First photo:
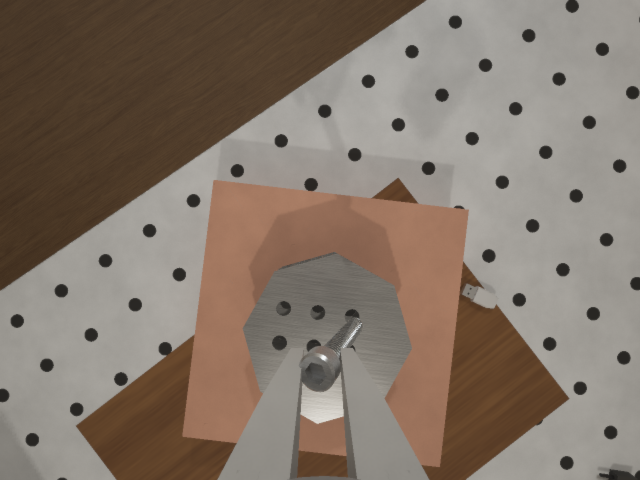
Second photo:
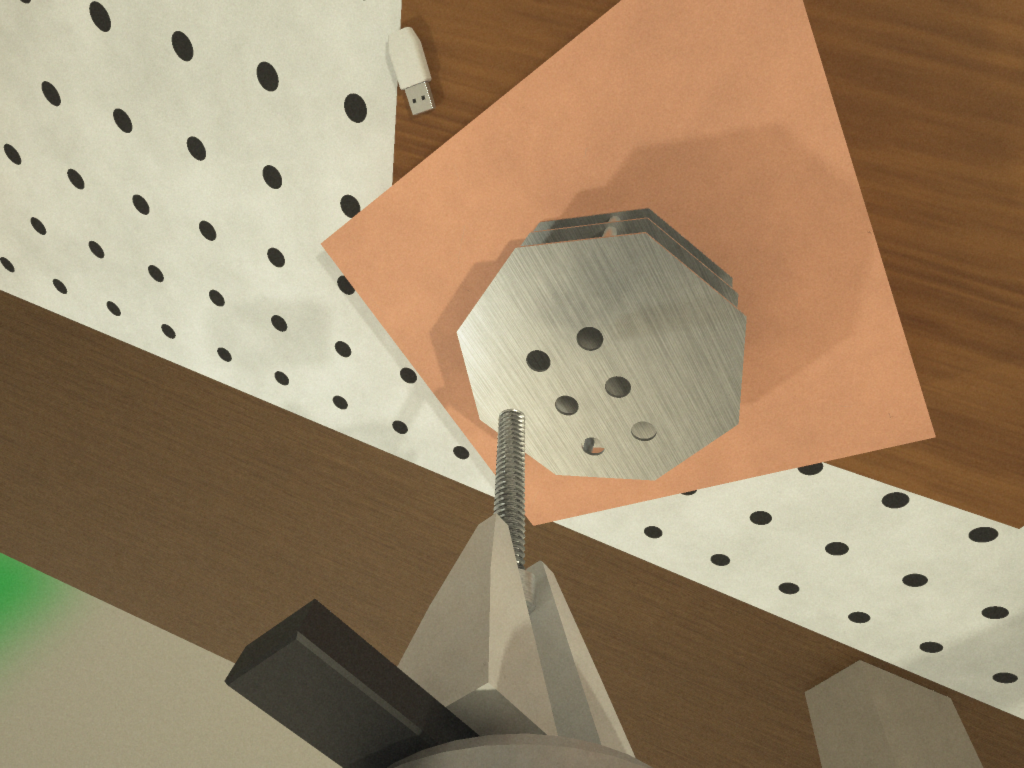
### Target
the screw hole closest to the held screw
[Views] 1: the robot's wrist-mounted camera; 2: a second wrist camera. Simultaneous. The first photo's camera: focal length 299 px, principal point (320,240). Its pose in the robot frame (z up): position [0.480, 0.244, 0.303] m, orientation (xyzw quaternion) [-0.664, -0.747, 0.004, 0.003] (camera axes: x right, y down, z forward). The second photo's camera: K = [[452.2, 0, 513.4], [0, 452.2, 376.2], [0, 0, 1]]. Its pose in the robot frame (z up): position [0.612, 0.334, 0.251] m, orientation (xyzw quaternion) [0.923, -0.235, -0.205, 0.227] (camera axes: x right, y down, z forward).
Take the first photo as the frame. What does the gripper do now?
Swing the held screw's tail end 20.4° to the right, pivoting on its tip. Shift the held screw 1.8 mm to the right and 3.5 mm toward the bottom of the picture. Then slide it straight in.
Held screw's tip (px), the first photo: (355,325)
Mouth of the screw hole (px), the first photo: (352,316)
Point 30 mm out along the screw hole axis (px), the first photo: (357,328)
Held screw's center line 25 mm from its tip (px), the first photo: (343,339)
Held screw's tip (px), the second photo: (511,416)
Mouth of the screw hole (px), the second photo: (538,361)
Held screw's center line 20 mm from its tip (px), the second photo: (510,463)
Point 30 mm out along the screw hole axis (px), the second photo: (519,400)
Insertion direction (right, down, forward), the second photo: [0.27, -0.52, 0.81]
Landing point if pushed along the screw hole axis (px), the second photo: (534,367)
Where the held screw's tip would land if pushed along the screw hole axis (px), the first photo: (349,311)
